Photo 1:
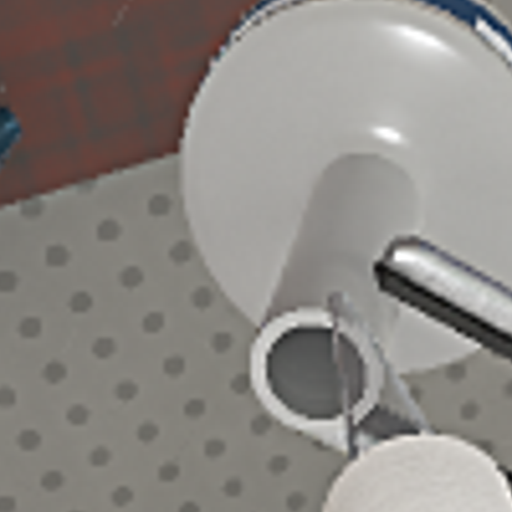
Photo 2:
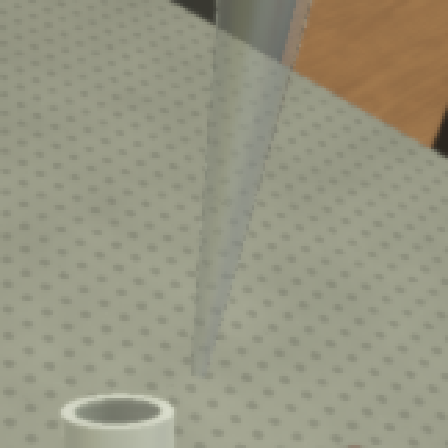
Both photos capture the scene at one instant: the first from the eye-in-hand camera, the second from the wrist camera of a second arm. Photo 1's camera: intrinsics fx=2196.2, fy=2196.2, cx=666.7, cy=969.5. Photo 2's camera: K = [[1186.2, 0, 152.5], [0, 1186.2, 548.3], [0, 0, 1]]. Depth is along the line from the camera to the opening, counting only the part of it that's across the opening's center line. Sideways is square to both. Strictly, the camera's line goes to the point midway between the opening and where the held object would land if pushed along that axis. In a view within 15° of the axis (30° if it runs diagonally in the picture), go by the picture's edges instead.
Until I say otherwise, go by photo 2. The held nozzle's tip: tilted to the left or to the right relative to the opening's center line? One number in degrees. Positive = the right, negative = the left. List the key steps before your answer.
Tip at (198, 373)
30 mm back along its center line: (237, 150)
If it were straight, that would be at (200, 136)
The difference has a component of 34.4 px to the right
At about 8.26 px/mm, that's 34.4 / 8.26 = 4.2 mm
Its tail end leans asin(4.2 / 30) = 8° that way, so its tip points to the left
Answer: -8

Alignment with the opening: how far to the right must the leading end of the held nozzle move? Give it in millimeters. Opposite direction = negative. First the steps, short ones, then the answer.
Tip at (198, 373), opening at (117, 410)
Gap along the axis ≈ 4.2 mm
Pushed straight in, it lands at (198, 404)
Its miss has a component of 80.4 px to the right
Scale that way ≈ 7.46 px/mm
Offset = 80.4 / 7.46 = 10.8 mm
Answer: -10.8

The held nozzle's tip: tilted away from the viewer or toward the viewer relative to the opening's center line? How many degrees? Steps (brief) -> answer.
If it were straight, the held nozzle would be seen about 75° from end-on
It's seen about 63° from end-on
Its tail end leans 75 - 63 = 12° toward the viewer, so its tip points away from the viewer
Answer: 12° away

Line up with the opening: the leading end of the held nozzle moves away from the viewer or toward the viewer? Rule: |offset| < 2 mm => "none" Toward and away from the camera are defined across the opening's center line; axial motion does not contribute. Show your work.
Photo 2: tip at (198, 373), opening at (117, 410)
Photo 1: tip at (338, 300), opening at (315, 373)
Let g be the gap along the axis, d the offset away from photo 2's camera, and s the offset to the right in photo 2
s ≈ 10.8 mm
In photo 2 it looks 4.8 mm out along the axis: 0.96 g + 0.29 d - 0.01 s = 4.8
In photo 1 it looks 0.1 mm across the axis (right is positive): -0.97 d + 0.26 s = 0.1
Solving: g = 4.3 mm, d = 2.8 mm
Answer: toward
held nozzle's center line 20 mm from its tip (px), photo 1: (365, 375)
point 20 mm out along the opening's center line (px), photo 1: (292, 449)
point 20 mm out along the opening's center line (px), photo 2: (114, 258)
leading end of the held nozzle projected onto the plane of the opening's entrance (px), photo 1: (343, 286)

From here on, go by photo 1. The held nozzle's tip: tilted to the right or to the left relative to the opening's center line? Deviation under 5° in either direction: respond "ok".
left

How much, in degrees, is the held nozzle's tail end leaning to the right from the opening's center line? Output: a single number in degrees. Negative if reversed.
+14
